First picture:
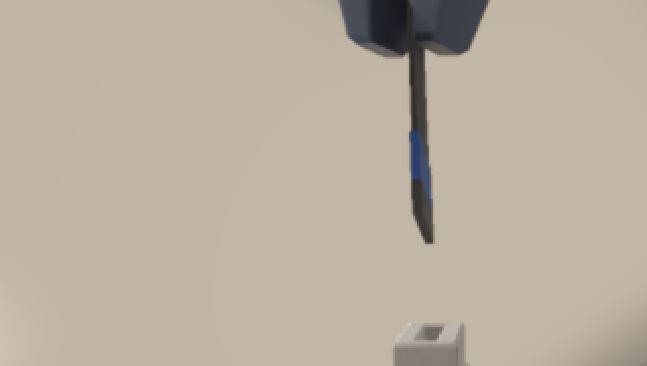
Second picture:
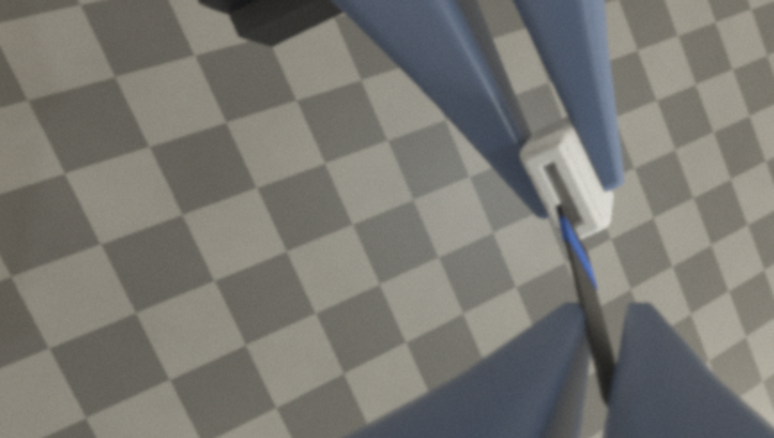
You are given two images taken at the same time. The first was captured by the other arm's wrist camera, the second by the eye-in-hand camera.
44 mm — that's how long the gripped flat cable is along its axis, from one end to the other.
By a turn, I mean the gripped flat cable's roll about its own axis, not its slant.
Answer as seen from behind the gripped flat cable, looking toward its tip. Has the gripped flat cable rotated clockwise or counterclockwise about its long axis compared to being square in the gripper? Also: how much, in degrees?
19° counterclockwise
